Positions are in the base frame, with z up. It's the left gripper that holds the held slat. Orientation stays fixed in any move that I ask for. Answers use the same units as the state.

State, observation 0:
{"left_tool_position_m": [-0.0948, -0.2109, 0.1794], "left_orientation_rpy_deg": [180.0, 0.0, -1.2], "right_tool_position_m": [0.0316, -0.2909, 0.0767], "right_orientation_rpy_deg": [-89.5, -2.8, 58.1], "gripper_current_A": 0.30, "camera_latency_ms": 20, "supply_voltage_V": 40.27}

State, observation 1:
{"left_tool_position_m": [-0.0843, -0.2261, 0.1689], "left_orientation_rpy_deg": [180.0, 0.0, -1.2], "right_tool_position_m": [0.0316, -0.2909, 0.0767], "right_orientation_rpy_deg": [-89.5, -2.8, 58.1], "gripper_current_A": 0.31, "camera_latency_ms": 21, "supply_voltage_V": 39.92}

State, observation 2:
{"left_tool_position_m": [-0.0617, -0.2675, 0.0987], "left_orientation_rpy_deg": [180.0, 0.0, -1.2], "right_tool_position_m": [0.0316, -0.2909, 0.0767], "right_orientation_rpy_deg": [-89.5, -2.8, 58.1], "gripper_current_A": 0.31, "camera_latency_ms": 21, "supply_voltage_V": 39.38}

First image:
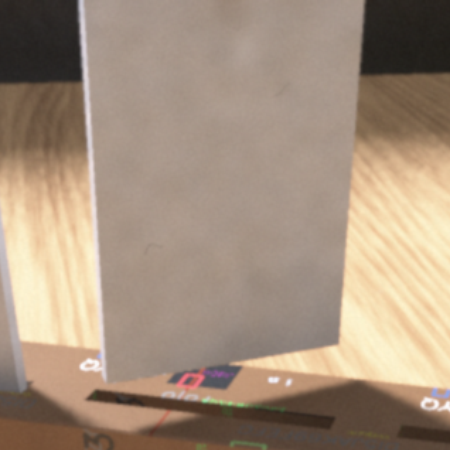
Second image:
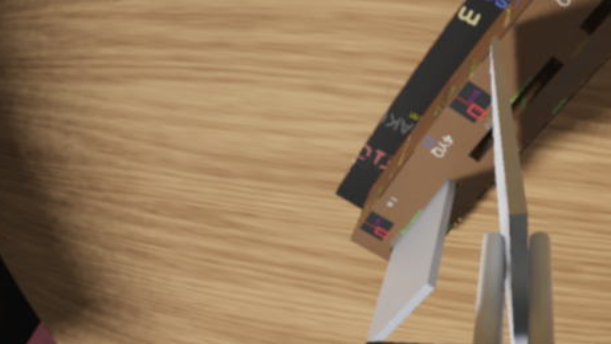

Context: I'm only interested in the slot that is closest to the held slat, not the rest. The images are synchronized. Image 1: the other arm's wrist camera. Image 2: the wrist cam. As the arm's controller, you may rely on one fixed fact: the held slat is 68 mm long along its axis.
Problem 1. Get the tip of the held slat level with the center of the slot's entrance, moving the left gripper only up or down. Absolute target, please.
[-0.0617, -0.2675, 0.0933]
